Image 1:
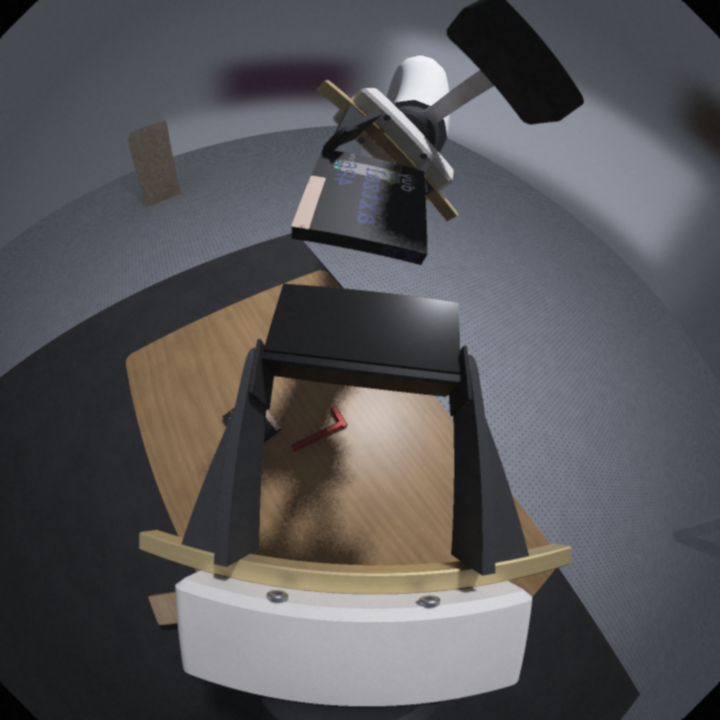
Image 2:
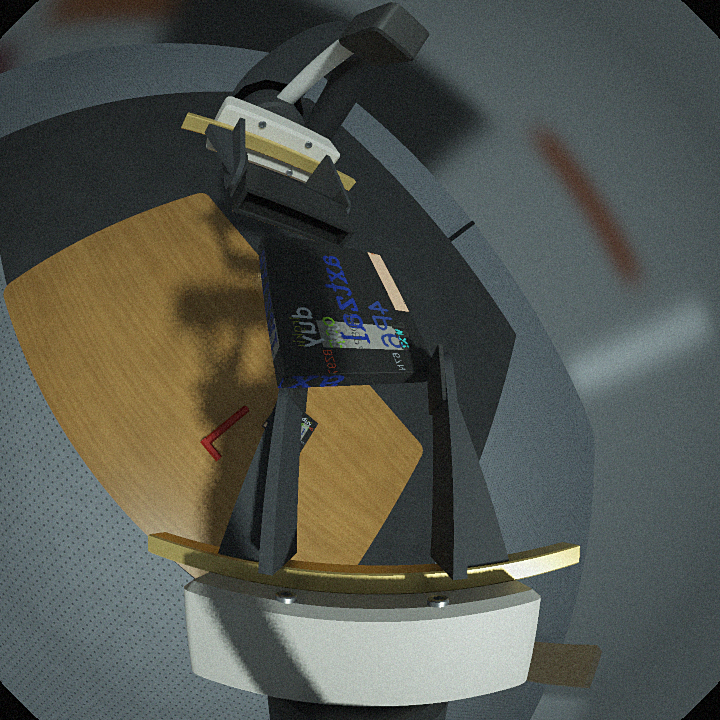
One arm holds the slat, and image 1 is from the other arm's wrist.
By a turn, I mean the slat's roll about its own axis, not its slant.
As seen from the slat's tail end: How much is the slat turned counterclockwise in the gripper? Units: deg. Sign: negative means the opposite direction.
-28.8
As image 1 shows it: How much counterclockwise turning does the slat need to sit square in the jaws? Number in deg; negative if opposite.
-28.8
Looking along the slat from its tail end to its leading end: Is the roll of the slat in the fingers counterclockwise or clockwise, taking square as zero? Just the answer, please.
Clockwise
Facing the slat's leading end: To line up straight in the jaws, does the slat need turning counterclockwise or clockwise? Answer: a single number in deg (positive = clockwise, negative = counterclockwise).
+28.8
